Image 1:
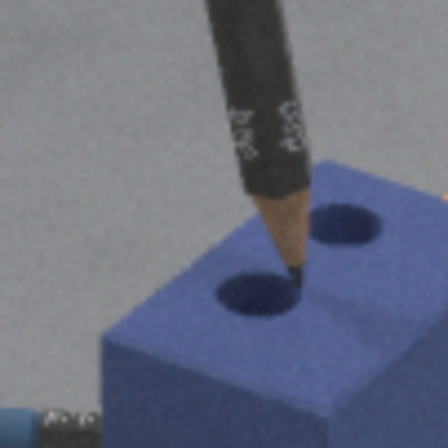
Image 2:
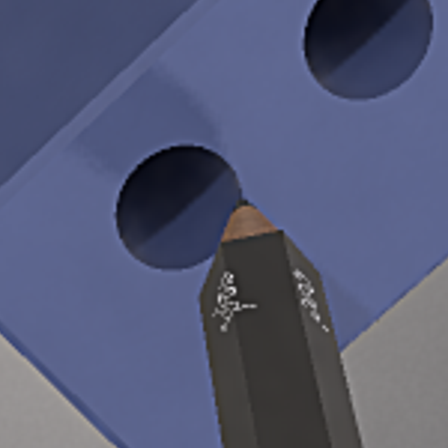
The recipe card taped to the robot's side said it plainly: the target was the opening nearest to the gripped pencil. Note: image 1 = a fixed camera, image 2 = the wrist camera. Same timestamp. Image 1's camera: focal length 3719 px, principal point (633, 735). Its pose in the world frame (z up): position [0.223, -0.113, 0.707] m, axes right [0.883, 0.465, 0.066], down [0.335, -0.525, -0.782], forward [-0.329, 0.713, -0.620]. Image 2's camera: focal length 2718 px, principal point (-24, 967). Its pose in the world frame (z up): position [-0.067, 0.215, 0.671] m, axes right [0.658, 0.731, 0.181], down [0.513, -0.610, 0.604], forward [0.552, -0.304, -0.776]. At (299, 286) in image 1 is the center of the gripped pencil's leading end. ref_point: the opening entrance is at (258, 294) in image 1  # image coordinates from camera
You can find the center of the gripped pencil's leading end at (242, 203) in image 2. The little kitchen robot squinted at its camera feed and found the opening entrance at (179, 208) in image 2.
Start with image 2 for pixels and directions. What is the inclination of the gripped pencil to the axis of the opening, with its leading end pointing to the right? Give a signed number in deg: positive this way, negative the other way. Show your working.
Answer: Leading end at (242, 203)
30 mm back along its center line: (278, 380)
If it were straight, that would be at (356, 374)
The difference has a component of 76.4 px to the left
At about 14.37 px/mm, that's 76.4 / 14.37 = 5.3 mm
Its back end leans asin(5.3 / 30) = 10° that way, so its leading end points to the right
Answer: +10
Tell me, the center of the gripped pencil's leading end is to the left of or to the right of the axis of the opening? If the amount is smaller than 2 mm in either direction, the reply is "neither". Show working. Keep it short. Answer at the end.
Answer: Leading end at (242, 203), opening at (179, 208)
Gap along the axis ≈ 0.2 mm
Pushed straight in, it lands at (241, 202)
Its miss has a component of 62.5 px to the right
Scale that way ≈ 12.81 px/mm
Offset = 62.5 / 12.81 = 4.9 mm
Answer: right
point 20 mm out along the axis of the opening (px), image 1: (259, 141)
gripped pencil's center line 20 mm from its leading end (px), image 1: (270, 140)
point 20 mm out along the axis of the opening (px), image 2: (247, 318)
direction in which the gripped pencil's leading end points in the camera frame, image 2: [0.00, -0.62, 0.79]
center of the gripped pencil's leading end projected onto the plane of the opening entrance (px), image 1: (299, 288)
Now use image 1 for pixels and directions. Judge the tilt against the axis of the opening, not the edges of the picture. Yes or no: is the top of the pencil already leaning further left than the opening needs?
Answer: yes
